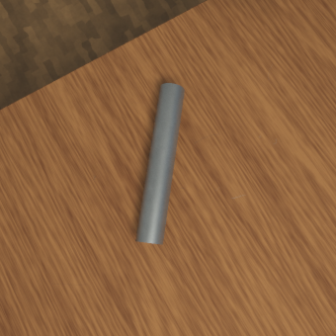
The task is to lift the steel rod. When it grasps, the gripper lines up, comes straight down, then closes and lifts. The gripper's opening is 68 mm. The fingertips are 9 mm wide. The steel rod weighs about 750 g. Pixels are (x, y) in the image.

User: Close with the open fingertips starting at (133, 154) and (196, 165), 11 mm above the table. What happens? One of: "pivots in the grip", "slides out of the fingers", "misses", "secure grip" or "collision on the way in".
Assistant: secure grip
